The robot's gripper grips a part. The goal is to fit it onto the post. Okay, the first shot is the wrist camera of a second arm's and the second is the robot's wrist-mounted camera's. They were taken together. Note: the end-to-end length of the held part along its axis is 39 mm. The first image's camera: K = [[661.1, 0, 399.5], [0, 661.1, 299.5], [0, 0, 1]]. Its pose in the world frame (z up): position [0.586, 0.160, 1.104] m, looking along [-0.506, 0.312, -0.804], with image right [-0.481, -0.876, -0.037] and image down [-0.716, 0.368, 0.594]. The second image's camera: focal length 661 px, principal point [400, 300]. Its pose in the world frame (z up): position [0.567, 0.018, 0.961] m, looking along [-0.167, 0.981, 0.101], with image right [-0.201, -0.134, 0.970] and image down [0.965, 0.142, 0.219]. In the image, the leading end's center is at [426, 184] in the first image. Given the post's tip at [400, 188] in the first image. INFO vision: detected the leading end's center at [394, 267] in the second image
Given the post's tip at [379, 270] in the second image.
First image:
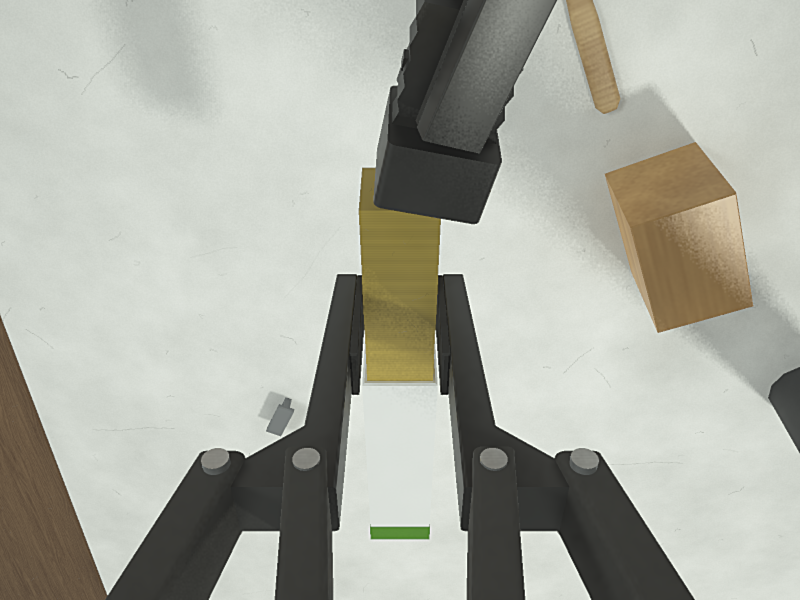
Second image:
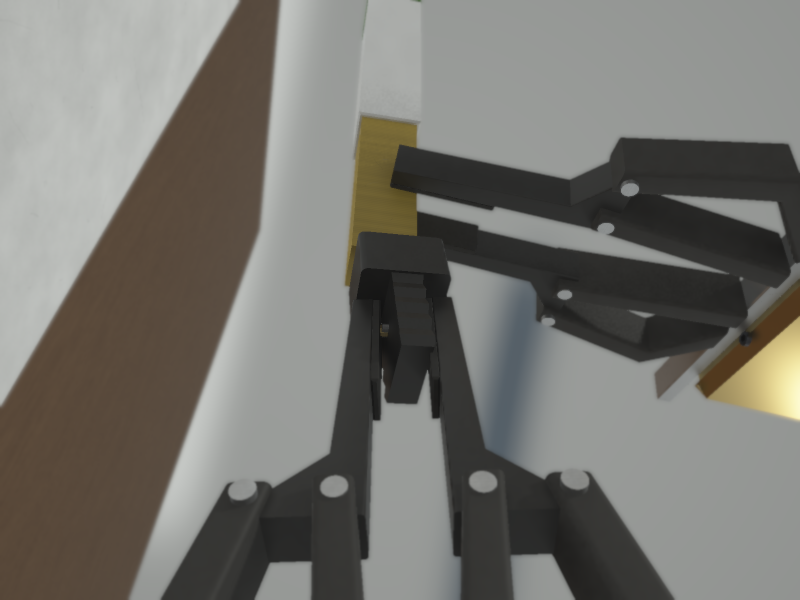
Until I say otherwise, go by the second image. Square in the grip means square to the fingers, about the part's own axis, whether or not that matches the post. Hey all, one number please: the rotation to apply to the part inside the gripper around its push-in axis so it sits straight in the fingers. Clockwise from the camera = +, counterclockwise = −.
-12°
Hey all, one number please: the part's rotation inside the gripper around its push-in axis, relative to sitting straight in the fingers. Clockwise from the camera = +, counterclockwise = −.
12°
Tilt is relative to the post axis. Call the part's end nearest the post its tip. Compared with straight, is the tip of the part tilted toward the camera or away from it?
The tip is tilted 11° away from the camera.
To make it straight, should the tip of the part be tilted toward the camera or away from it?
The tip should be tilted 11° toward the camera.
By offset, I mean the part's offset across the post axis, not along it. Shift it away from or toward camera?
Away
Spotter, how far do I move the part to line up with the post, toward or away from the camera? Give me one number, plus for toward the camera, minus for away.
-5.1 mm
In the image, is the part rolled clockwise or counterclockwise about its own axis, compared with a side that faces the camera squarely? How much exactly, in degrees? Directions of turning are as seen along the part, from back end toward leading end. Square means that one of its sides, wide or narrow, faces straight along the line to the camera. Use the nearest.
16° clockwise
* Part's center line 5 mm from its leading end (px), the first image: [431, 165]
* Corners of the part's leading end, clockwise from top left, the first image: [376, 145], [472, 163], [479, 226], [372, 208]
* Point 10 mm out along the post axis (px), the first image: [400, 147]
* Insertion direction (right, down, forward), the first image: [0.00, 0.74, 0.67]
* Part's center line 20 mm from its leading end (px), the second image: [401, 318]
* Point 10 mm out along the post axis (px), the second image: [378, 299]
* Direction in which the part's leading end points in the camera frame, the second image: [-0.09, -0.66, 0.74]
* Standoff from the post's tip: 3.0 mm
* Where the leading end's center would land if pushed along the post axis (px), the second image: [394, 259]
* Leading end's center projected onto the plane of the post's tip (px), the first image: [425, 196]
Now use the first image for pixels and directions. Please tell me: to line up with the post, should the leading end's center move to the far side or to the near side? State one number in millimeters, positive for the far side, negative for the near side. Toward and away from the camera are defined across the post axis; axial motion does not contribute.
3.2
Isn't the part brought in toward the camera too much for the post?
Yes
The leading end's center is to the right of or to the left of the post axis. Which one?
Right
